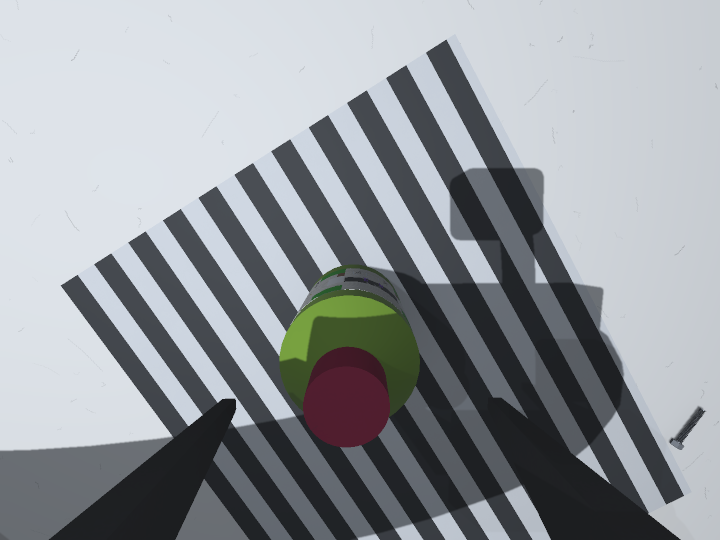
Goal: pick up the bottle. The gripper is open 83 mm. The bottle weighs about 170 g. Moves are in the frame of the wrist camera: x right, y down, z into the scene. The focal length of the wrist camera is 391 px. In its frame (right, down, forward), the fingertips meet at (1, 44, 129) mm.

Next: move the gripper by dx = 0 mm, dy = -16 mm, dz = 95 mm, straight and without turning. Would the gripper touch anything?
Yes

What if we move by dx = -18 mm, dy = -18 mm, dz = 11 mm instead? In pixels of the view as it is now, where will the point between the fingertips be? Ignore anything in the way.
(312, 342)

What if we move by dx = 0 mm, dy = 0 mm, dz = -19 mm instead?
(362, 425)
